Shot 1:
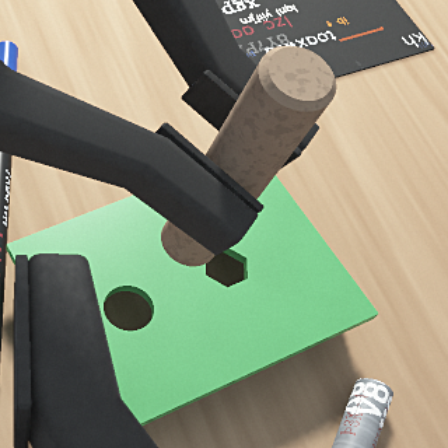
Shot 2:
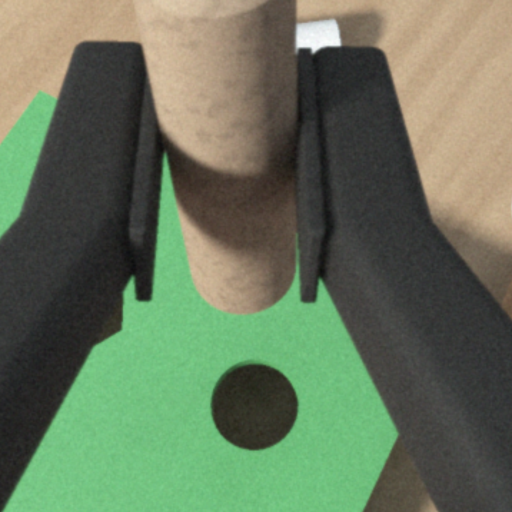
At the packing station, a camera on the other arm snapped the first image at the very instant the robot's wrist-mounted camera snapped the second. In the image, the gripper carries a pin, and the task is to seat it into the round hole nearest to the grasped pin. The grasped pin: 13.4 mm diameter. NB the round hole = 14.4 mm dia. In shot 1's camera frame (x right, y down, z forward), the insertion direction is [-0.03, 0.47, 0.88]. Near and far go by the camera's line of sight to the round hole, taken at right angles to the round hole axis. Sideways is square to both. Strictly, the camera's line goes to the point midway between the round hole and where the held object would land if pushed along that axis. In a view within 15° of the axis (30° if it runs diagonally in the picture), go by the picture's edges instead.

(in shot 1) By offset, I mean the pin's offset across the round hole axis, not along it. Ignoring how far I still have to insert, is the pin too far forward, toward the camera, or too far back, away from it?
It's too far forward.
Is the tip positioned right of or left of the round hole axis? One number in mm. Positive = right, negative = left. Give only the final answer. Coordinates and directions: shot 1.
8.8
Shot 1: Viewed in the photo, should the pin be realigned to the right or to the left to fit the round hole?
Left
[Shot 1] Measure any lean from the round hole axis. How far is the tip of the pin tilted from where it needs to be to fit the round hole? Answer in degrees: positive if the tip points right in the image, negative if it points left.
-7°
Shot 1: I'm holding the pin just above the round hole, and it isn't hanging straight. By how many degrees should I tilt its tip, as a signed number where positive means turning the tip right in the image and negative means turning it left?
7°
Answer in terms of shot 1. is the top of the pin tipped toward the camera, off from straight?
yes
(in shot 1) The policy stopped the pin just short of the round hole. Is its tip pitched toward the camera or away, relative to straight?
Its tip is pitched away from the camera.
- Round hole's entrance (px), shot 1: (128, 307)
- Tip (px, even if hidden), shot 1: (187, 242)
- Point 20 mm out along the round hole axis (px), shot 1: (139, 273)
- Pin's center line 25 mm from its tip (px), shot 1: (225, 186)
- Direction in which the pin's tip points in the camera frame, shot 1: [-0.13, 0.40, 0.91]
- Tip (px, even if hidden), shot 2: (244, 268)
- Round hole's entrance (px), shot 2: (254, 403)
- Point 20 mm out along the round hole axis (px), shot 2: (249, 379)
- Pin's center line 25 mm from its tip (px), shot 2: (233, 170)
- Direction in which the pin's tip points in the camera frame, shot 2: [0.02, 0.56, 0.83]
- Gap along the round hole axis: 44.1 mm
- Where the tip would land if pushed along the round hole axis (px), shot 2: (255, 347)
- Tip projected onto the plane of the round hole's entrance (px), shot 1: (155, 325)
